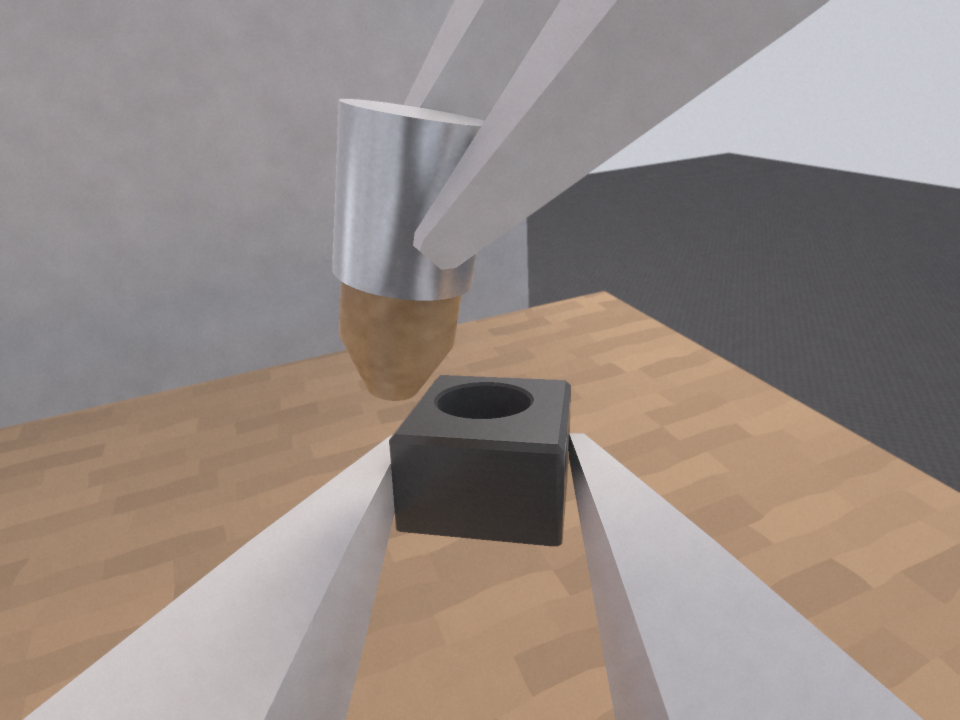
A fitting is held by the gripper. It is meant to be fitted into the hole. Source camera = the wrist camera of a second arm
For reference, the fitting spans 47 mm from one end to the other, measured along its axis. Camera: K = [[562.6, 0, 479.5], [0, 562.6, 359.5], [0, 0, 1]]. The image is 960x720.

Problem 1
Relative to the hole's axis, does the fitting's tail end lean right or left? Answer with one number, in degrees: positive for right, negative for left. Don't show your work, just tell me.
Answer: 9
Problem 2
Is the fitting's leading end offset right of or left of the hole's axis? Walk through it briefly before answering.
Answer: Tip at (392, 387), hole at (483, 399)
Gap along the axis ≈ 14.6 mm
Pushed straight in, it lands at (397, 458)
Its miss has a component of 87.5 px left
Scale that way ≈ 4.59 px/mm
Offset = 87.5 / 4.59 = 19.1 mm
So: left
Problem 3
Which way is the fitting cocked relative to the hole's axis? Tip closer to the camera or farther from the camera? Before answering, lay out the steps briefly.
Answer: If it were straight, the fitting would be seen about 70° from end-on
It's seen about 60° from end-on
Its tail end leans 70 - 60 = 10° closer to the camera, so its tip points farther from the camera
So: farther
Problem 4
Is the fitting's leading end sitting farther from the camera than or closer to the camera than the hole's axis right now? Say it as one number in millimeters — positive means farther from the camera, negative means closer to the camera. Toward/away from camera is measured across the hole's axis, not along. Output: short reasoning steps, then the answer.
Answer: Tip at (392, 387), hole at (483, 399)
Gap along the axis ≈ 14.6 mm
Pushed straight in, it lands at (397, 458)
Its miss has a component of 53.9 px closer to the camera
Scale that way ≈ 1.89 px/mm
Offset = 53.9 / 1.89 = 28.5 mm
So: -28.5
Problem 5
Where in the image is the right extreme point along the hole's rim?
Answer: (530, 396)
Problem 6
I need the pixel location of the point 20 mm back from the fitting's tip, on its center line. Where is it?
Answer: (402, 285)
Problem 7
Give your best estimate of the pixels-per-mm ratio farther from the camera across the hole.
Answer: 1.5
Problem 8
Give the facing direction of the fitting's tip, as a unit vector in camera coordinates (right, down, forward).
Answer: [-0.15, 0.88, 0.44]
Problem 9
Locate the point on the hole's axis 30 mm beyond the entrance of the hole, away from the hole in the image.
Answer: (481, 276)
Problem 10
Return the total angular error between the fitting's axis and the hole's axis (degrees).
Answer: 13
